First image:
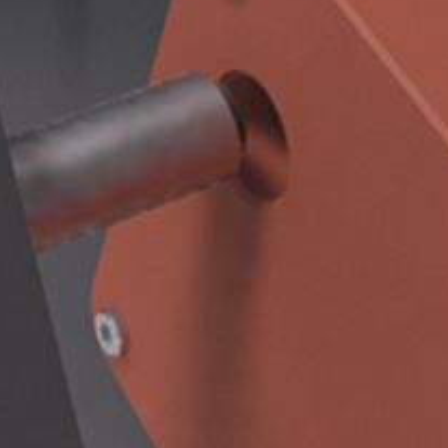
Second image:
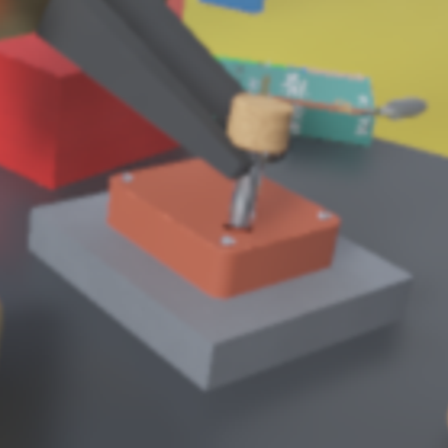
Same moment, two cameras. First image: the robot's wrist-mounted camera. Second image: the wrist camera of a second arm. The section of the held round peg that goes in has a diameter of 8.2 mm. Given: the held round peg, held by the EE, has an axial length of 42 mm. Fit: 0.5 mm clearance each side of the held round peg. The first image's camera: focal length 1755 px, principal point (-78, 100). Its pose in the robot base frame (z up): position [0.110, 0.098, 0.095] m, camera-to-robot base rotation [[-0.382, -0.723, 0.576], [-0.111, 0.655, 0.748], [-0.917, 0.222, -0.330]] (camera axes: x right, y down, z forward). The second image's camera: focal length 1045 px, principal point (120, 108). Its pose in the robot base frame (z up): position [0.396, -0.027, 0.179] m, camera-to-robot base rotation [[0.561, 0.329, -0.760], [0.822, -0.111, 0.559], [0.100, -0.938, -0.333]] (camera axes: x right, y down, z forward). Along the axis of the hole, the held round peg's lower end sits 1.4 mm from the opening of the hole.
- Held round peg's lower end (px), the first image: (226, 118)
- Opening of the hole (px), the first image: (249, 140)
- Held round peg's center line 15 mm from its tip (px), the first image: (38, 189)
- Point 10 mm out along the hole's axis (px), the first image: (126, 173)
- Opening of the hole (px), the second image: (238, 227)
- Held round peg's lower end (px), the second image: (238, 225)
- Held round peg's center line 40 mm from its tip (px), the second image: (263, 108)
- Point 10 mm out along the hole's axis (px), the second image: (242, 199)
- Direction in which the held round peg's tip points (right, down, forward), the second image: [-0.17, 0.96, 0.24]
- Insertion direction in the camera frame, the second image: [-0.10, 0.94, 0.33]
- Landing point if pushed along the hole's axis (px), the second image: (238, 229)
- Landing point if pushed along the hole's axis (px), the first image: (243, 114)
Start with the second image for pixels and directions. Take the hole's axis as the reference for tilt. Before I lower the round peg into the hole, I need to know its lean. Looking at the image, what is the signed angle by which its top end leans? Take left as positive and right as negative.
-3°
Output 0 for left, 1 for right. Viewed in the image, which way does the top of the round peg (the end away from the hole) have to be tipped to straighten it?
0
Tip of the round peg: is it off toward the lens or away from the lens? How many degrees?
Toward the lens, 6°
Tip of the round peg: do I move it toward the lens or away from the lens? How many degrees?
Away from the lens, 6°
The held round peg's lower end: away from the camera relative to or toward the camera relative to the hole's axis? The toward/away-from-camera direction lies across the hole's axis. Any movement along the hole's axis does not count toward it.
Toward
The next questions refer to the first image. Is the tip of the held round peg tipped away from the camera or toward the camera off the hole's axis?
Toward
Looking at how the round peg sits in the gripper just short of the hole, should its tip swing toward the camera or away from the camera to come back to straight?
Its tip should swing 4° away from the camera.
